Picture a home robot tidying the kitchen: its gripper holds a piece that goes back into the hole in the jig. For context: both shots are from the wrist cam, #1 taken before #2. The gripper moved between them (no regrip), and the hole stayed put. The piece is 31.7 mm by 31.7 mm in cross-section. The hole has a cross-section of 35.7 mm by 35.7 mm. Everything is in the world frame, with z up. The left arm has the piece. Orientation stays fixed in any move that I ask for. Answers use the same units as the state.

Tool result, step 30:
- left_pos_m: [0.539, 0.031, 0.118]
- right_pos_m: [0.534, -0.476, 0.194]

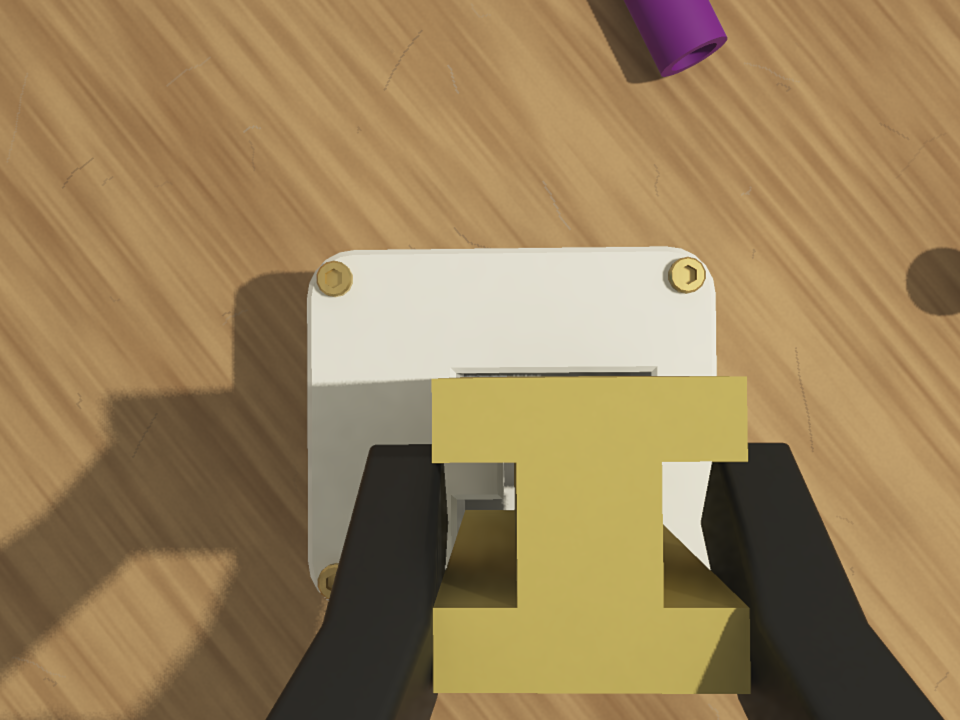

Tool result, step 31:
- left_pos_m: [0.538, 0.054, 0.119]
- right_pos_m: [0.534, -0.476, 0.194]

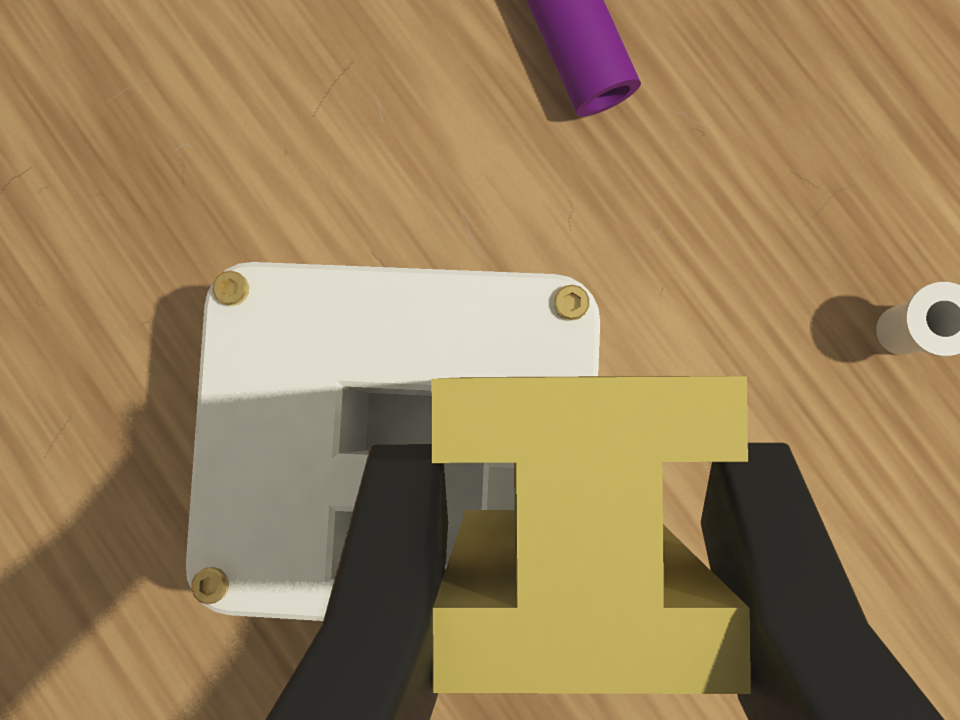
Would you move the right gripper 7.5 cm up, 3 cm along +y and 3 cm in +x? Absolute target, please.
[0.564, -0.446, 0.269]
